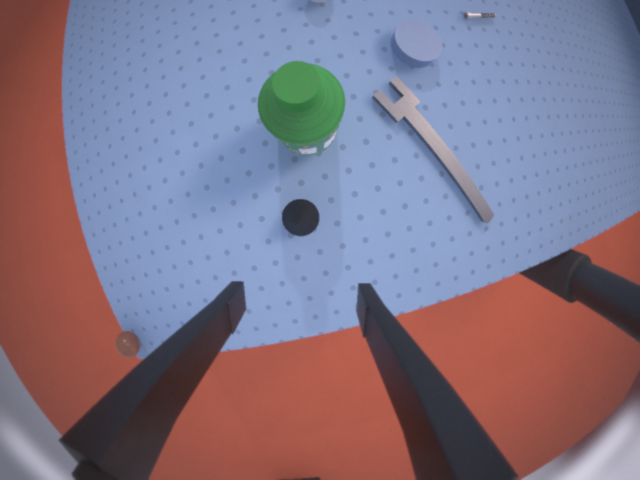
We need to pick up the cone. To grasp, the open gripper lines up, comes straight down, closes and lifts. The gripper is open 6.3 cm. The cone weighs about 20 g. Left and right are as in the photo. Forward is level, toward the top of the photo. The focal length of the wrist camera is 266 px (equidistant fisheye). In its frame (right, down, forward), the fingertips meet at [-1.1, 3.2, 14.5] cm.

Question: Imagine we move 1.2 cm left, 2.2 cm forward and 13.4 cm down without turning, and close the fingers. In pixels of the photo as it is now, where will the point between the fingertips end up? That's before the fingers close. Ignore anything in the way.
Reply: [297, 220]

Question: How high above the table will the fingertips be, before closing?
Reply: 2.7 cm

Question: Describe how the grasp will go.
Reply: It's held firmly, and lifts cleanly.
